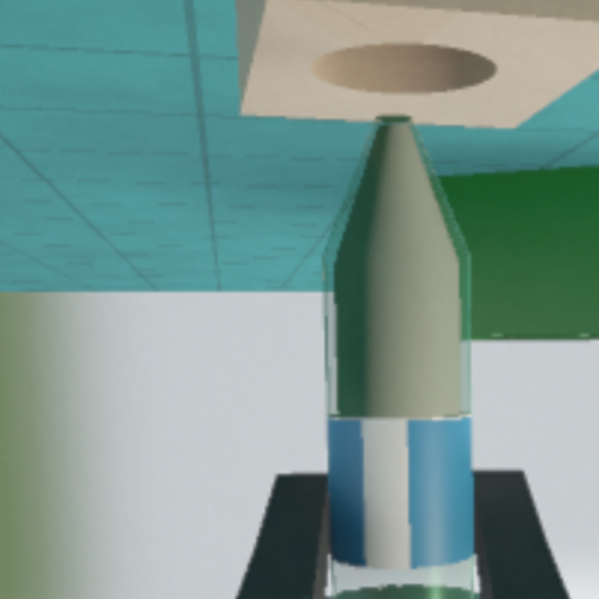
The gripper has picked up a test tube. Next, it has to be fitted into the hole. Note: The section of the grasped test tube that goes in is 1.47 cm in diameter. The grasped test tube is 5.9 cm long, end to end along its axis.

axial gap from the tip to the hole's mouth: 4.5 mm
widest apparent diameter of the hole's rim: 186 px
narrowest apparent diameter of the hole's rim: 51 px
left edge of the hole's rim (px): (310, 70)
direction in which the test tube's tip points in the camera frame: [-0.01, -0.99, -0.13]
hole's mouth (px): (404, 70)
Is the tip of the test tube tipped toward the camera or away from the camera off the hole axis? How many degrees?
0 degrees
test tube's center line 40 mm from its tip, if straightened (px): (401, 521)
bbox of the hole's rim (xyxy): [310, 43, 496, 93]
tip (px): (393, 118)
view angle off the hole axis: 75 degrees
